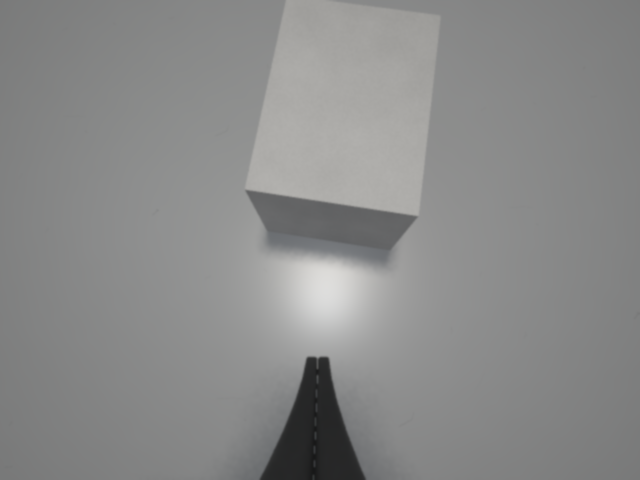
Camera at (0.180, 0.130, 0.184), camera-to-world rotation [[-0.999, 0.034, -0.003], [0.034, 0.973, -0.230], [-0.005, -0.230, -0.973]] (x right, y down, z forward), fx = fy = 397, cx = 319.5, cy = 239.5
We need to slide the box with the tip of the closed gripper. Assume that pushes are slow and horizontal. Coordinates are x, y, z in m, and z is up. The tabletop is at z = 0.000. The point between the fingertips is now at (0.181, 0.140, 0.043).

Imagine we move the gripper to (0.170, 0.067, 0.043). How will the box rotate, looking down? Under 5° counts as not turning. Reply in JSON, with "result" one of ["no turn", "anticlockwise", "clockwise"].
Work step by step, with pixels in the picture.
The push goes from (317, 364) to (341, 162).
In the picture, it goes mostly up.
The center of mass is at (343, 135). Projected to the push's height, it's at (345, 117).
The push's line passes through the center of mass.
Pushing up, through the center of mass, slides it with almost no turn.
Answer: {"result": "no turn"}

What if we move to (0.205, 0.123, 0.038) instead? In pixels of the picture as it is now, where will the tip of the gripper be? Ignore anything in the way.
(252, 315)

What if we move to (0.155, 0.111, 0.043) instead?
(388, 275)

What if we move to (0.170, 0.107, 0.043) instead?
(346, 266)
